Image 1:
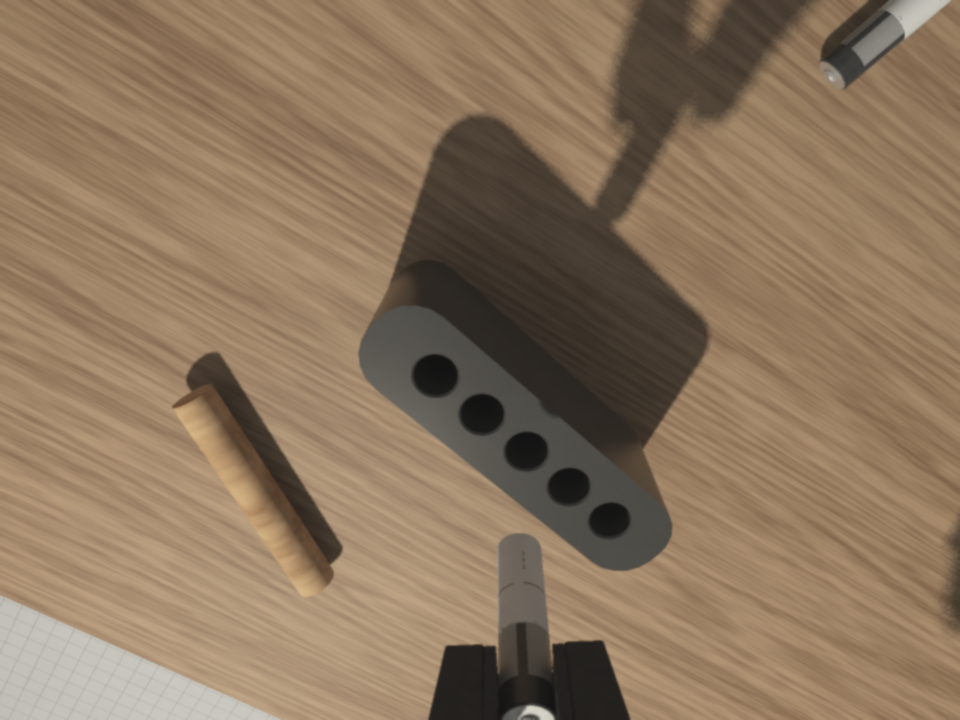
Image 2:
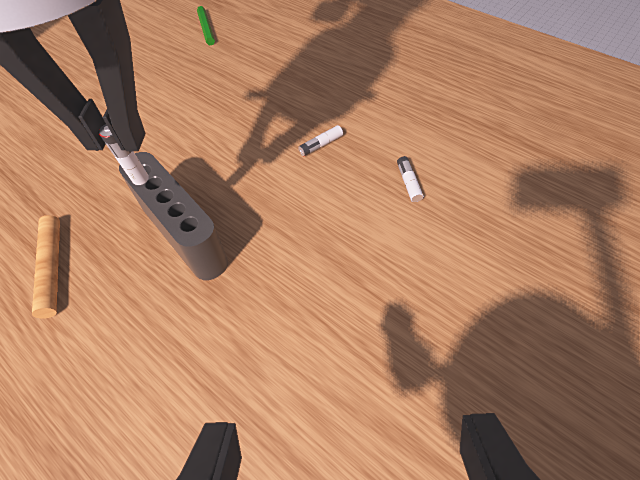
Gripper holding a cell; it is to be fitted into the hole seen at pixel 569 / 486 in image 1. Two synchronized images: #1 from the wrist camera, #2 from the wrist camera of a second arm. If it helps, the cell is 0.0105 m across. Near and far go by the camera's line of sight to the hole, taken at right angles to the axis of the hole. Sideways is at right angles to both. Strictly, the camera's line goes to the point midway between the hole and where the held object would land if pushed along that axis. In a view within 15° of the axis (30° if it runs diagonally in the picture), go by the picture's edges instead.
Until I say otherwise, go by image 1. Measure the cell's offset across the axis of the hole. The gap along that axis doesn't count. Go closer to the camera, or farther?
Farther.
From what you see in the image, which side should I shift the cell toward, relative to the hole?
The right
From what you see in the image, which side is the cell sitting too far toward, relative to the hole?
The left
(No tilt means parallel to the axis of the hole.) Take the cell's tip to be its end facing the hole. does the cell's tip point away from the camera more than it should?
no
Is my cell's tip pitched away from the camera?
No.
